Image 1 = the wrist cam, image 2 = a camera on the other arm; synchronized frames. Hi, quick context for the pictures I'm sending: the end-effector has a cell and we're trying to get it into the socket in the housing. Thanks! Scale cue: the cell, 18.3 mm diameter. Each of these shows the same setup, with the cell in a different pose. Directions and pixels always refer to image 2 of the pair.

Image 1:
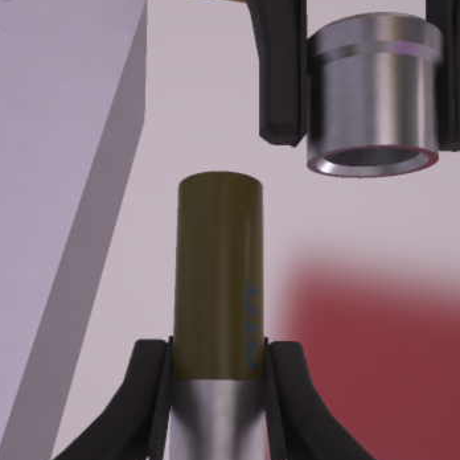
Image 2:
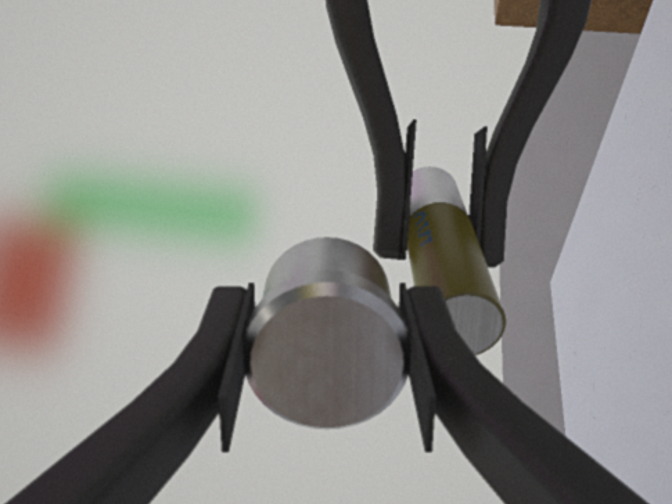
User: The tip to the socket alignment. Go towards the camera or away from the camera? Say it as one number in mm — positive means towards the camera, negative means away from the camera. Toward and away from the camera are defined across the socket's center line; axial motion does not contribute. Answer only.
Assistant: 16

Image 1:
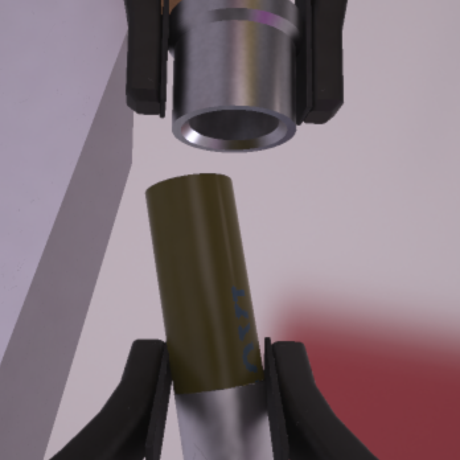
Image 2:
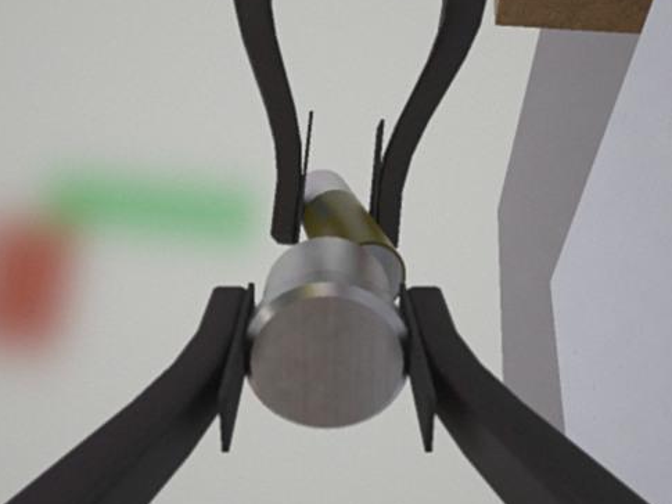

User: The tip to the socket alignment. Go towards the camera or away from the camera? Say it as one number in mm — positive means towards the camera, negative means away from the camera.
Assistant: 3

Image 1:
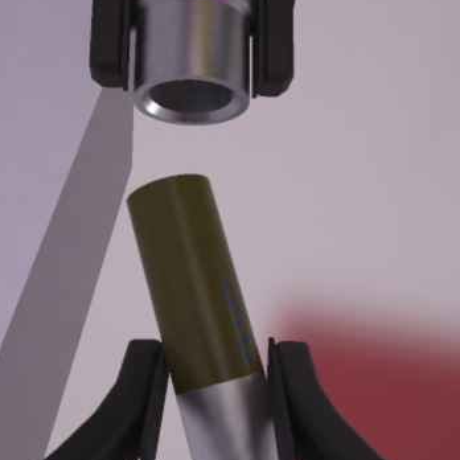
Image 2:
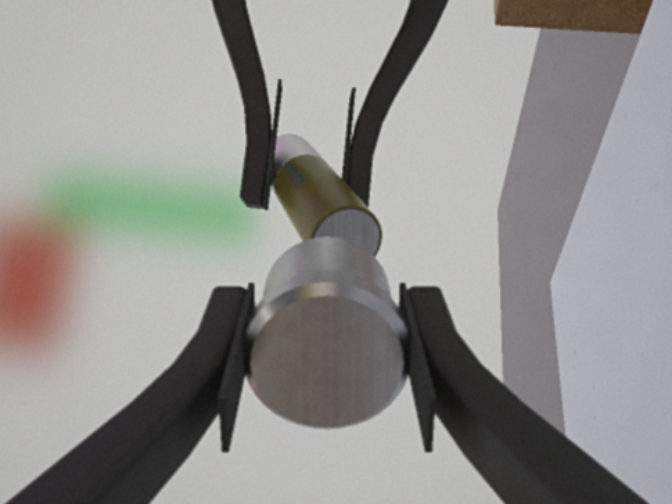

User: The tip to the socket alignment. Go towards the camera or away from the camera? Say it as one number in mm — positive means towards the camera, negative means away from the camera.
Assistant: -3

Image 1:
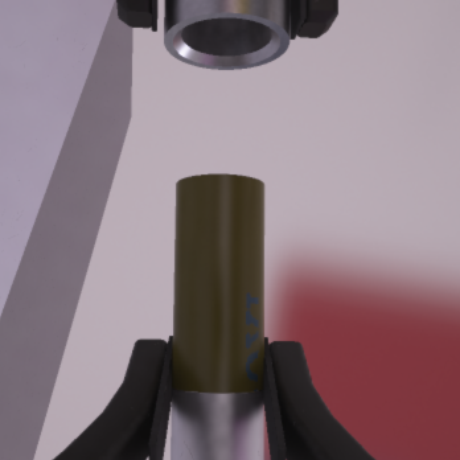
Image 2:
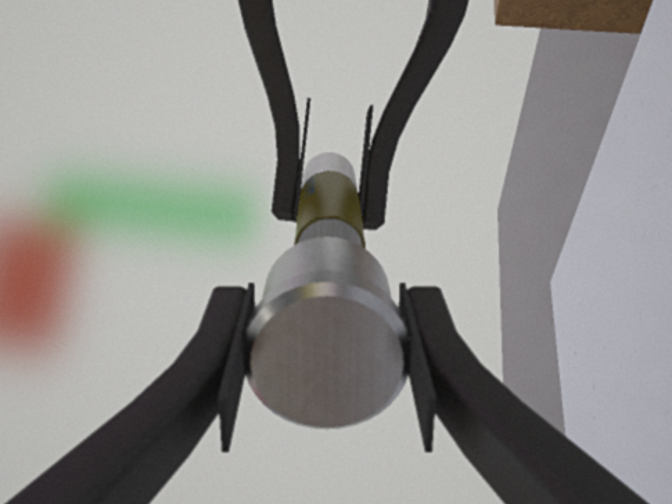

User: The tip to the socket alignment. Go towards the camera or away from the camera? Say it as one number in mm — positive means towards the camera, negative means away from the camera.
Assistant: 2
